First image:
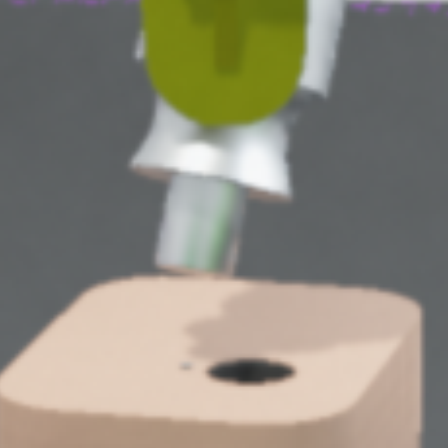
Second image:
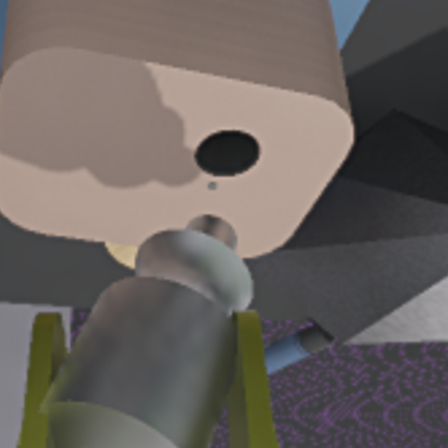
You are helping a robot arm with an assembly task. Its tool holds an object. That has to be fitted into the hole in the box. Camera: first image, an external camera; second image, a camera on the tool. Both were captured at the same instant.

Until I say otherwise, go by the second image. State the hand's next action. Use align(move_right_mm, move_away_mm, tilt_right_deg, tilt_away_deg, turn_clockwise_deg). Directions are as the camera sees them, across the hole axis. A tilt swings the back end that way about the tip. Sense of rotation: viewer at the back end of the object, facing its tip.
align(4.1, -7.4, 19, 15, 0)
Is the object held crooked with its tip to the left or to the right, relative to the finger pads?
right
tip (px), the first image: (193, 272)
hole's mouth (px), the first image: (251, 371)
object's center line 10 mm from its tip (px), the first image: (207, 200)
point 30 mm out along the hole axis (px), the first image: (249, 158)
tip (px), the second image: (211, 236)
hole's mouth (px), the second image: (227, 154)
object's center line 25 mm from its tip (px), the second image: (170, 327)
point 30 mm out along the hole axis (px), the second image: (237, 287)
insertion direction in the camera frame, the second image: [-0.01, -0.90, 0.43]
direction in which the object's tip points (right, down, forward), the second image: [0.34, -0.75, 0.57]
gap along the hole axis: 13.3 mm
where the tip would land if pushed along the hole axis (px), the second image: (208, 182)
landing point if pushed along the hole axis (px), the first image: (193, 365)
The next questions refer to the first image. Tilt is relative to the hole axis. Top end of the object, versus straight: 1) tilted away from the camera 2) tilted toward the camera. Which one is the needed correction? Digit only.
2
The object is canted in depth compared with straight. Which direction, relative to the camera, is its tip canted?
Toward the camera
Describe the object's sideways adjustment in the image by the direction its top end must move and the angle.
Left, 11°
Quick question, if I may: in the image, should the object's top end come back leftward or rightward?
It should come back 11° leftward.
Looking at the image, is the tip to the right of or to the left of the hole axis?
left
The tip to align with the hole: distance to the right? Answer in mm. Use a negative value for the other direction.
7.8
